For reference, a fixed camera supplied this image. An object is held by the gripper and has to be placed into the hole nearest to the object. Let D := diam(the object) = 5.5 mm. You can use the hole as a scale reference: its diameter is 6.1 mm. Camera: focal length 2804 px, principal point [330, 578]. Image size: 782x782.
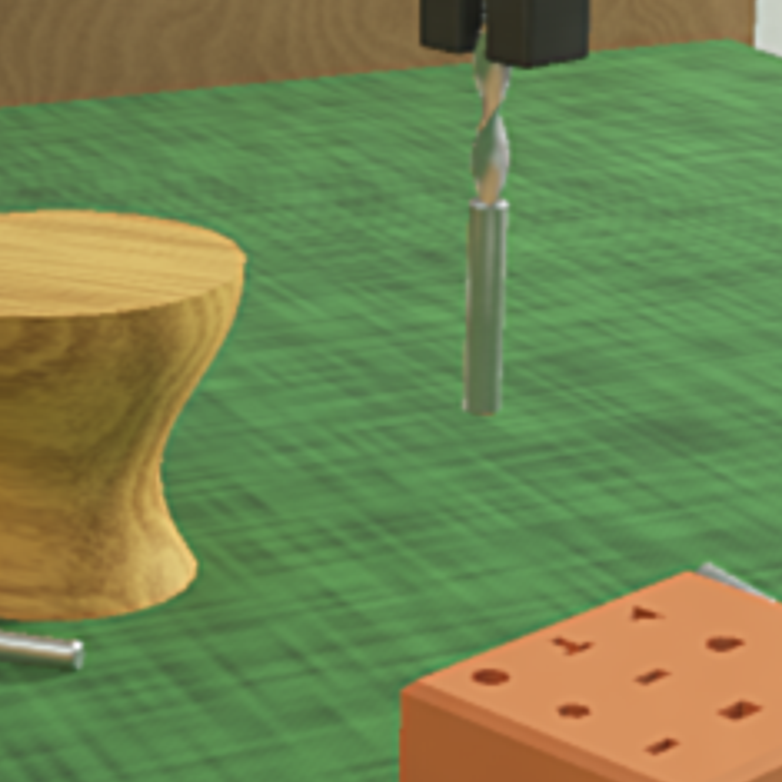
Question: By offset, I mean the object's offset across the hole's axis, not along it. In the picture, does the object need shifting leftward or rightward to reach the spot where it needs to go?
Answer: It needs shifting rightward.

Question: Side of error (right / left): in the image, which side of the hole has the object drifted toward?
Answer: Left

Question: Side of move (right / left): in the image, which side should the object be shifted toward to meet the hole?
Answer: Right
